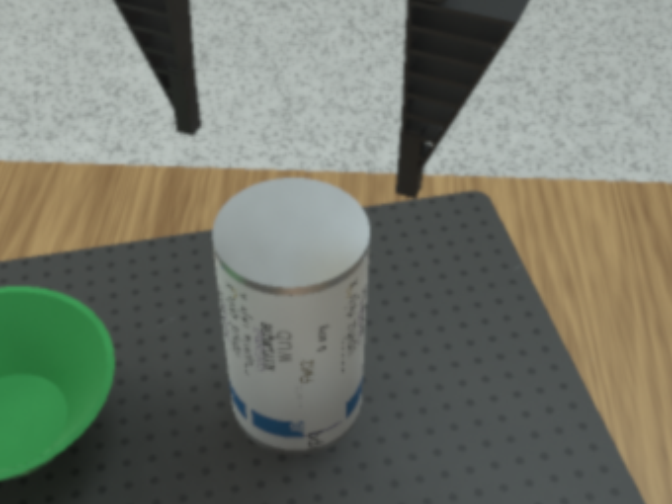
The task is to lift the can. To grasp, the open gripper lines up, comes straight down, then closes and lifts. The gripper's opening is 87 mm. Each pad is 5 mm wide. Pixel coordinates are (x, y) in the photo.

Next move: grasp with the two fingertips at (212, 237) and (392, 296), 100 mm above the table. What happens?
It's held firmly, and lifts cleanly.
